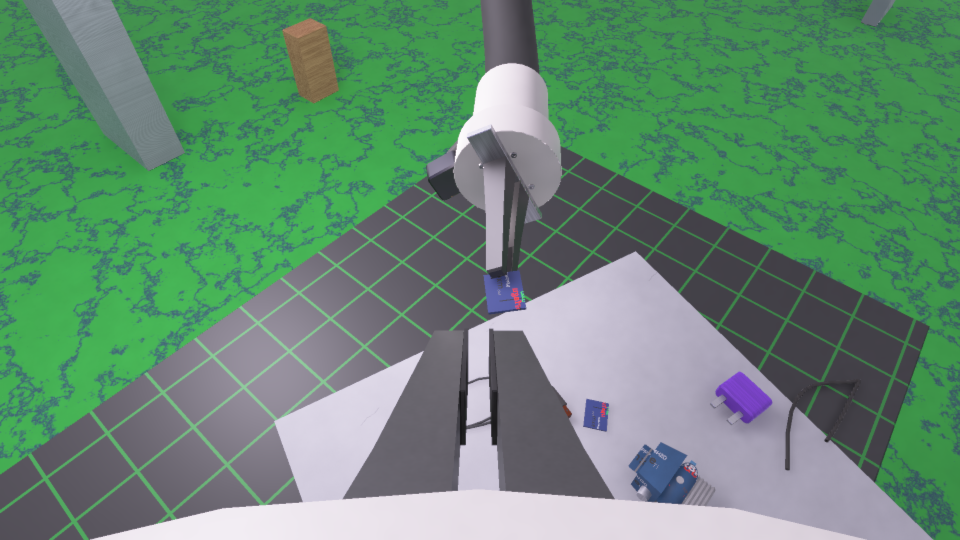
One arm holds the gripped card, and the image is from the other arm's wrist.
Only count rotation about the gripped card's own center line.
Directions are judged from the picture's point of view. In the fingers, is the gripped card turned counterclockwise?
no

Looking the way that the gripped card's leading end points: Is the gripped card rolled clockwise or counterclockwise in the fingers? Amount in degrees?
21 degrees counterclockwise

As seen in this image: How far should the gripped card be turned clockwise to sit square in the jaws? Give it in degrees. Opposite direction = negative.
-21

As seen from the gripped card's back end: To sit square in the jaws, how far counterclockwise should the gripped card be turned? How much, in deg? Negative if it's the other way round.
-21
